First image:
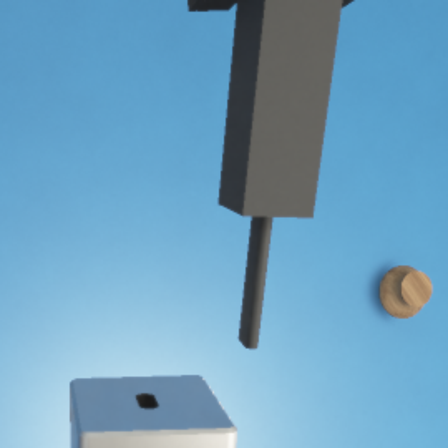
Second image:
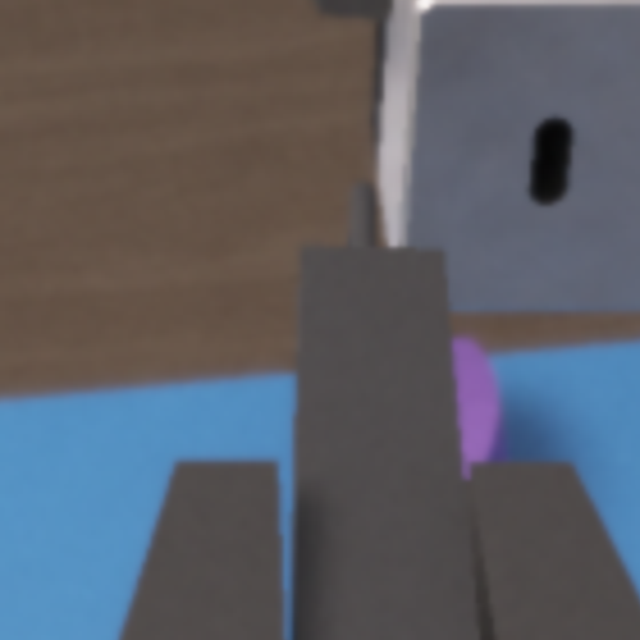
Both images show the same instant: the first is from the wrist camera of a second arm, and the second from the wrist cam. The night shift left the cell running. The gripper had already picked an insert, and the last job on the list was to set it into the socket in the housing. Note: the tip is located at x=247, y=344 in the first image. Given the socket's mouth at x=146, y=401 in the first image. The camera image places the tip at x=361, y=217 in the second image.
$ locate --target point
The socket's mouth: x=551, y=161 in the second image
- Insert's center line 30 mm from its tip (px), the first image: x=283, y=24
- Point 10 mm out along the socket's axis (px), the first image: x=148, y=308
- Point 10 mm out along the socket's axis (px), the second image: x=576, y=250
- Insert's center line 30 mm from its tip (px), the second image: x=372, y=555
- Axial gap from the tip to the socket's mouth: 5.9 mm
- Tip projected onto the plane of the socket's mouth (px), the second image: x=355, y=166
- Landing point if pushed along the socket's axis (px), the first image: x=244, y=397
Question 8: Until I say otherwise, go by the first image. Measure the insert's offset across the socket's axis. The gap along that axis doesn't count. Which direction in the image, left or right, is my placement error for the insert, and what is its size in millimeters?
Right, 10.4 mm
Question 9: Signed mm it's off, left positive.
-10.4 mm
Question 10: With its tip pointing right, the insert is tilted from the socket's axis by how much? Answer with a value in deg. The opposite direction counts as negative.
-3
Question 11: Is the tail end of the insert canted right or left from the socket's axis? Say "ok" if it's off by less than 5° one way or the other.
ok
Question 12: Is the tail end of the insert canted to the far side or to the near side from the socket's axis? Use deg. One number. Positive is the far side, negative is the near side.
+1
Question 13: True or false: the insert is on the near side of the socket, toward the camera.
False
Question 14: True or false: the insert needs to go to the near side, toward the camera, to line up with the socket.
True
